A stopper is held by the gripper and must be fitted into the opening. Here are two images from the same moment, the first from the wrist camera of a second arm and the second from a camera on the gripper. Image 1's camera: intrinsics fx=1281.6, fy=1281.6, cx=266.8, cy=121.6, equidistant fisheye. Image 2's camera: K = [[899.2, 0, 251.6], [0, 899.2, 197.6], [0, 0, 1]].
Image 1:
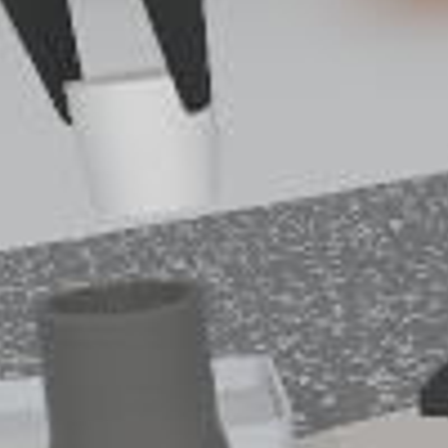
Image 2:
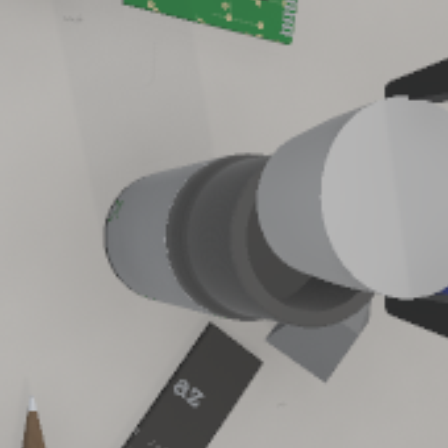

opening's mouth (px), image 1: (118, 297)
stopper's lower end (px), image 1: (155, 202)
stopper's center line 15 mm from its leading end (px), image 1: (145, 125)
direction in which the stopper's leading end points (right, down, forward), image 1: [0.13, 0.98, 0.12]
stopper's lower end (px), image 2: (322, 203)
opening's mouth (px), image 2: (315, 237)
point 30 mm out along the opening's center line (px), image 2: (399, 238)
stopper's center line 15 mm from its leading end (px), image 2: (371, 199)
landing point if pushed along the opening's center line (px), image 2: (279, 206)
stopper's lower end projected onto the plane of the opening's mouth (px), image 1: (165, 291)
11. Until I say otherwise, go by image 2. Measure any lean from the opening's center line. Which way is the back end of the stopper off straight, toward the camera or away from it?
Away from the camera, by 3.4°.
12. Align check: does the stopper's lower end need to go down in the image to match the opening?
yes
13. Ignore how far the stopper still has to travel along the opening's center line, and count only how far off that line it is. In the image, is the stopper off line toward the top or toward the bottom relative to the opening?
Toward the top
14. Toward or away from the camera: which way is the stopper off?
Toward the camera
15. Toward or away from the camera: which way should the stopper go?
Away from the camera
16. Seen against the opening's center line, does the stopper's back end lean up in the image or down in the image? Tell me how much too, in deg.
0.0°
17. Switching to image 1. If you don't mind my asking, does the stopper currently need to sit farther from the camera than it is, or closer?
closer
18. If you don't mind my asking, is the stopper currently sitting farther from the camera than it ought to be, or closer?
farther
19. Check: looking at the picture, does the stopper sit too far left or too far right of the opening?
Too far right
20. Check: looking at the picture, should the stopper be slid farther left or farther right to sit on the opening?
Farther left
